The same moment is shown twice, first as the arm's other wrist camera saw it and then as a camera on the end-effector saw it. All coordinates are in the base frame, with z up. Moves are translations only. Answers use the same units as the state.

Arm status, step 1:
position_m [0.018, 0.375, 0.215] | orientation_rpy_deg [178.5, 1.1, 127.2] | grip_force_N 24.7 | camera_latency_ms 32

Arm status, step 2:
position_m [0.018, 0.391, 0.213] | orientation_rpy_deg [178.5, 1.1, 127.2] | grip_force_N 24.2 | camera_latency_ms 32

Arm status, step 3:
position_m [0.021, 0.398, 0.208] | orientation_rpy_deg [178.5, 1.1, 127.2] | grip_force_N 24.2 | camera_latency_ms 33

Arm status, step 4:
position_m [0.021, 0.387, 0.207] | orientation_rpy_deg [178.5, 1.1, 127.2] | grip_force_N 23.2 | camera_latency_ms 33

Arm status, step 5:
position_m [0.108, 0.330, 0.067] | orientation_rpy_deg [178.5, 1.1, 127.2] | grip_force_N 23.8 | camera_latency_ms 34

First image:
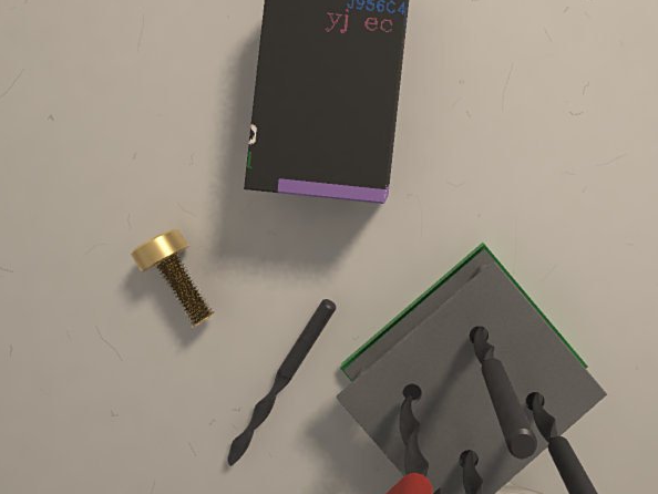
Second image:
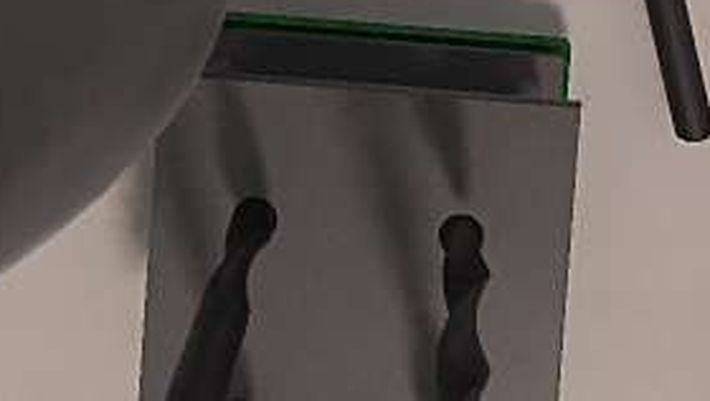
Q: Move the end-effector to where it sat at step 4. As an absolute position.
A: [0.021, 0.387, 0.207]

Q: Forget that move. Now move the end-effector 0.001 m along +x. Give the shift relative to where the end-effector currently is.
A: [0.001, 0.000, 0.000]

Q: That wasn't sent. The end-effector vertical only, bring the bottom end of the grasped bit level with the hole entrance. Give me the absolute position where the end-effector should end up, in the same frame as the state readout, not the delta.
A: [0.108, 0.330, 0.063]
